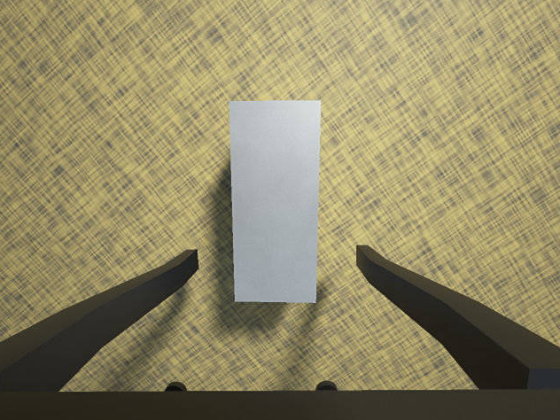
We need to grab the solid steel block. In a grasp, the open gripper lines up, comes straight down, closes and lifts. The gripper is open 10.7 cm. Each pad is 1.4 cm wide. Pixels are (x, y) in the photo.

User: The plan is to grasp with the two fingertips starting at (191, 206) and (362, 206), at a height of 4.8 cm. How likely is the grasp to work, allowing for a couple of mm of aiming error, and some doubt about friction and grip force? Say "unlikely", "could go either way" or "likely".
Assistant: could go either way
